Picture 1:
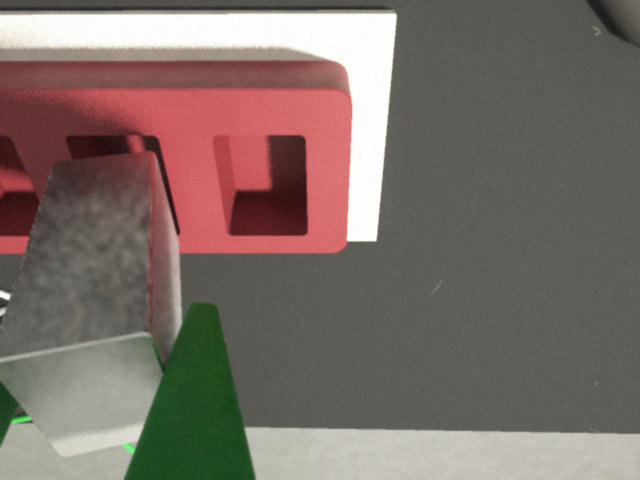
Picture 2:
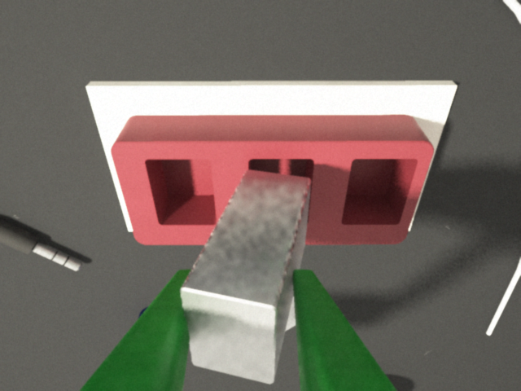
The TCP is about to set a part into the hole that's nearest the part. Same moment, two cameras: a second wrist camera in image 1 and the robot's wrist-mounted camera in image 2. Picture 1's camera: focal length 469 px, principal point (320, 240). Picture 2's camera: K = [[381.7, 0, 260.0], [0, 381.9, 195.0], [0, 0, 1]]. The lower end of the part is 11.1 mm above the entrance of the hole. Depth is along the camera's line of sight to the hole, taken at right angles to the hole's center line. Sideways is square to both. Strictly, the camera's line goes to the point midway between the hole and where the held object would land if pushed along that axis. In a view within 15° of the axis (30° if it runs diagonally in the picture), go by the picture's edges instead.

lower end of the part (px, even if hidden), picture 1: (121, 208)
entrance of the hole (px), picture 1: (127, 189)
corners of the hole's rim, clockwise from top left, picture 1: (63, 135), (158, 135), (181, 236), (100, 236)
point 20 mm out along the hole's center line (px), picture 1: (105, 225)
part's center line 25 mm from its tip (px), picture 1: (116, 262)
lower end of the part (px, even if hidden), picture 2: (276, 209)
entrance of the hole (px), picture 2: (280, 194)
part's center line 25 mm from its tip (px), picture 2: (263, 247)
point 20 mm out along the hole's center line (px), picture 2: (282, 223)
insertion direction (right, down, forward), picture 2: [0.00, -0.62, 0.79]
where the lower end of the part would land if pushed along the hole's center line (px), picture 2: (275, 194)
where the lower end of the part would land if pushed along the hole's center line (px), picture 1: (133, 189)
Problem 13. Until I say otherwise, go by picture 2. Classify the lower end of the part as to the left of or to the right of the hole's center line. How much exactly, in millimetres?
left, 2.0 mm
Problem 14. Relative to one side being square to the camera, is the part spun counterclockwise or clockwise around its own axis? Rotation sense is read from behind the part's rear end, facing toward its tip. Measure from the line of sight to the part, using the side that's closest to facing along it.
counterclockwise
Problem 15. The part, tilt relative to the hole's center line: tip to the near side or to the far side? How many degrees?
far side, 5°
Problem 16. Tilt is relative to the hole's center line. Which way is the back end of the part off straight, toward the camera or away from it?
Toward the camera, by 5°.
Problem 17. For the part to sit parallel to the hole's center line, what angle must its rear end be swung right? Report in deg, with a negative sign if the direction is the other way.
14
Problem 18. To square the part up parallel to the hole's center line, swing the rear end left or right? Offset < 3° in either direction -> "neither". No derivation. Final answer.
right
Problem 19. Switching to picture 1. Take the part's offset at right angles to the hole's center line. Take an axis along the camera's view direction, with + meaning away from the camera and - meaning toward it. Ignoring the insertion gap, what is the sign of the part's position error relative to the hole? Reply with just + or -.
-
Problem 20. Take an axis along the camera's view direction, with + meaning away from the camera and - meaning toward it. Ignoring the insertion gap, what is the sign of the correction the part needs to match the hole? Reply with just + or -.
+
